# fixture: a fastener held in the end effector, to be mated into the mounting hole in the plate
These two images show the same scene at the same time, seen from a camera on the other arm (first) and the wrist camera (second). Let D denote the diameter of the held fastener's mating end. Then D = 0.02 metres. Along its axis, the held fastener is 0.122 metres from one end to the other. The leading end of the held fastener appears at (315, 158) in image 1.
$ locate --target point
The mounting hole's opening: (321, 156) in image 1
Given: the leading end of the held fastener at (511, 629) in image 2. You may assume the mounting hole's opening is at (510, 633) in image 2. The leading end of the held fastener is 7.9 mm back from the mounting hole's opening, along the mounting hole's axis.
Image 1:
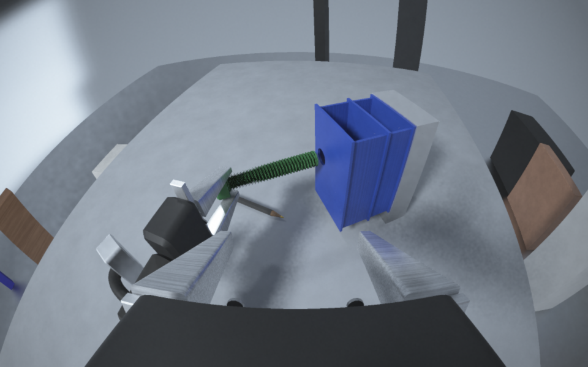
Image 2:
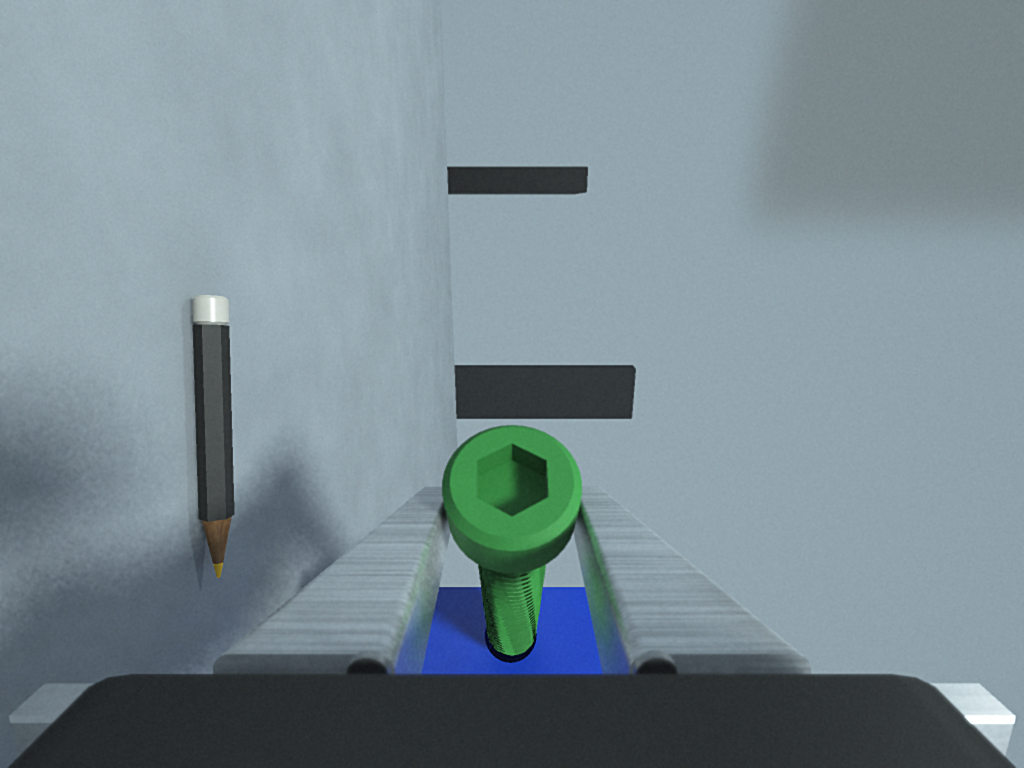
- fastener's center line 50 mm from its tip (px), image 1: (275, 169)
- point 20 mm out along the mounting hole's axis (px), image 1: (305, 161)
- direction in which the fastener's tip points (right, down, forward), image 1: [0.94, -0.28, 0.21]
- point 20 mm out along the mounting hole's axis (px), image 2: (510, 620)
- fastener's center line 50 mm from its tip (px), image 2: (511, 587)
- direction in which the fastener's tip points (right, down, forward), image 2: [0.00, 0.63, 0.78]
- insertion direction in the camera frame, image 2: [0.00, 0.63, 0.78]
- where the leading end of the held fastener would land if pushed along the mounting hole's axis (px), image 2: (511, 634)
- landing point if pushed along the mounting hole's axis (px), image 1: (321, 156)
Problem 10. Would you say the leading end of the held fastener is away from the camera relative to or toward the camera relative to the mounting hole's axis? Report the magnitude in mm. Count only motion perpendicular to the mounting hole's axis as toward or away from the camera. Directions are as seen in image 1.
toward, 0.5 mm
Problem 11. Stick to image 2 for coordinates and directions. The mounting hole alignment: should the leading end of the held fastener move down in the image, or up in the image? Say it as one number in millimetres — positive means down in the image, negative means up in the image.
-0.2
